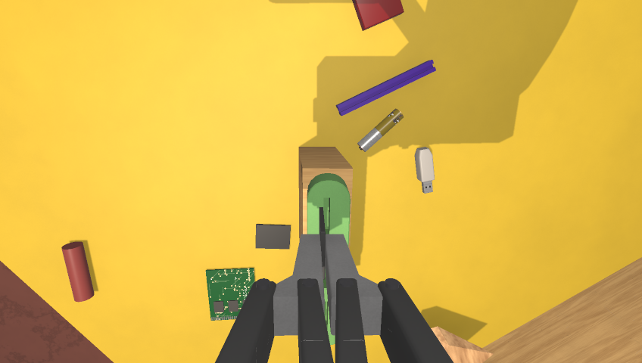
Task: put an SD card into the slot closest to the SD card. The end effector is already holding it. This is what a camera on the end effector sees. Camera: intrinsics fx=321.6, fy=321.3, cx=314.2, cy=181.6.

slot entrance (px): (326, 218)
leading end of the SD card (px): (320, 227)
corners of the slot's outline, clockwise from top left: (323, 197), (330, 197), (329, 237), (323, 237)
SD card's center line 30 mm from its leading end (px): (322, 254)
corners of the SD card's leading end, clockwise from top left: (319, 207), (323, 207), (322, 247), (318, 247)
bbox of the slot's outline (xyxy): [323, 197, 330, 237]
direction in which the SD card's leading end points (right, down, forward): [-0.01, -0.27, 0.96]
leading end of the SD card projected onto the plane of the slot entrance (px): (320, 216)

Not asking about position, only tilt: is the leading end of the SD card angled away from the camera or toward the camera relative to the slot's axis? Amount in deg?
0 deg

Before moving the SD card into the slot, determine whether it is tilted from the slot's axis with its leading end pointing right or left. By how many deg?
0 deg

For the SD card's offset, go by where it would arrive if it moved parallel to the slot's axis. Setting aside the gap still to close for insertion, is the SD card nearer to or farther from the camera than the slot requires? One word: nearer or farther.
nearer
